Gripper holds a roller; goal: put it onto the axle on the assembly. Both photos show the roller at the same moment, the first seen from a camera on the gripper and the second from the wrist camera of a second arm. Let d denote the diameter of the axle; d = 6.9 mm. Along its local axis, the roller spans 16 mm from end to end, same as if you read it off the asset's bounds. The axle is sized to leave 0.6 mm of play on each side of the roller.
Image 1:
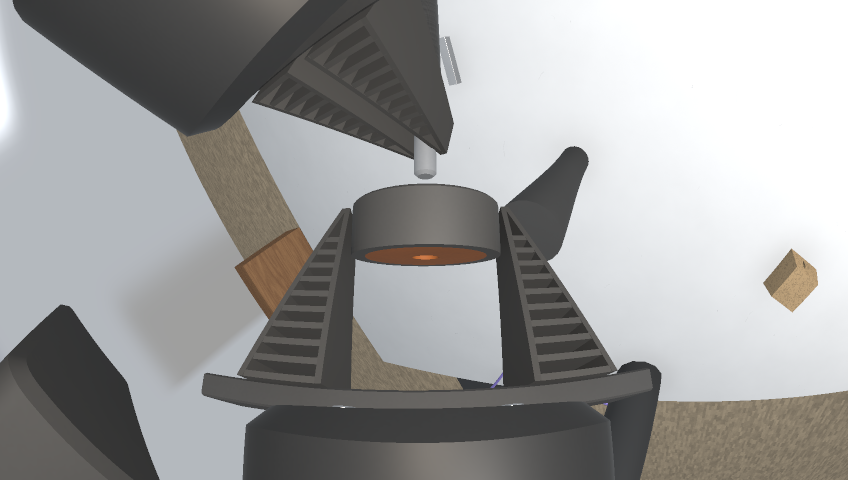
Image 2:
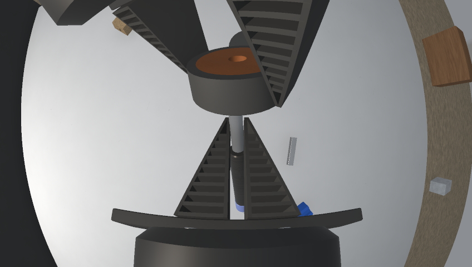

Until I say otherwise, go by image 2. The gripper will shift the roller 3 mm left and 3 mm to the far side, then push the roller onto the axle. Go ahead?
No. That move goes the wrong way. Shift the roller 3 mm left and 3 mm to the near side. Then slide it straight on.
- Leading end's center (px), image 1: (425, 207)
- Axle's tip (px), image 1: (425, 176)
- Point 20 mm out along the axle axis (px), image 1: (426, 241)
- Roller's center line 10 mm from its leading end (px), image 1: (425, 239)
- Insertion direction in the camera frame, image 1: [-0.01, -0.98, 0.19]
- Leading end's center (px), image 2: (239, 89)
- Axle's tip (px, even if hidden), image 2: (234, 108)
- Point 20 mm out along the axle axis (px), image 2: (231, 70)
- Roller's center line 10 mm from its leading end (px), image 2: (238, 70)
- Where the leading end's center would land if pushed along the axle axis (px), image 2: (240, 104)
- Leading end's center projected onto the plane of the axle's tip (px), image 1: (425, 181)
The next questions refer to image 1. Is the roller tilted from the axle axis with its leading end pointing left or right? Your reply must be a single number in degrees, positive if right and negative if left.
0
